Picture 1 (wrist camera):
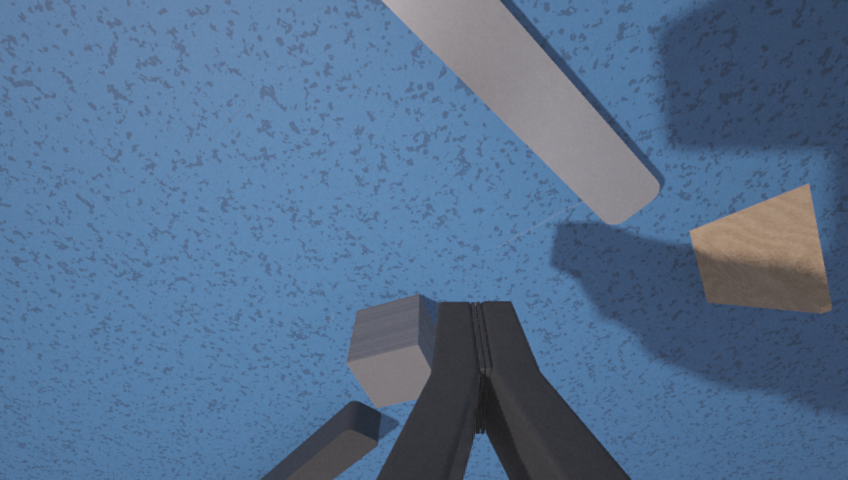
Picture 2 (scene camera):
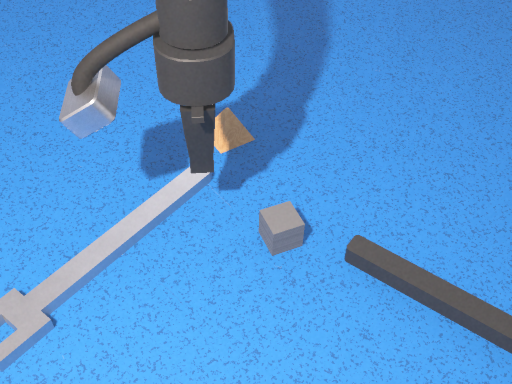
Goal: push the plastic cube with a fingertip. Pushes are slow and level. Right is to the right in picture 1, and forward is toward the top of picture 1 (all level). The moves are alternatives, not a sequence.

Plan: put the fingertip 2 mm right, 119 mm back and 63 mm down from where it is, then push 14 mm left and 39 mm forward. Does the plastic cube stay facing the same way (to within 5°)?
No.

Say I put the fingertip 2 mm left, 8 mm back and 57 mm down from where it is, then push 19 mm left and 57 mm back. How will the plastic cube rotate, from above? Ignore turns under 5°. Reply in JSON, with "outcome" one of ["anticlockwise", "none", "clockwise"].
{"outcome": "clockwise"}

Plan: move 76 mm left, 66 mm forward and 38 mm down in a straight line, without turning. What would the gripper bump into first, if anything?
Nothing

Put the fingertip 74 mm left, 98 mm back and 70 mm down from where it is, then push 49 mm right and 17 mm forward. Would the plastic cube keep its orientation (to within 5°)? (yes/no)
no

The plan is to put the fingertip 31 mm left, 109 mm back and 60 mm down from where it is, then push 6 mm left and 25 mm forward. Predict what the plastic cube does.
It slides, and turns clockwise by about 30° (seen from above).

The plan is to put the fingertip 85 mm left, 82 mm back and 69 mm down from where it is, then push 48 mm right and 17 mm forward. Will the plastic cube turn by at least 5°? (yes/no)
yes
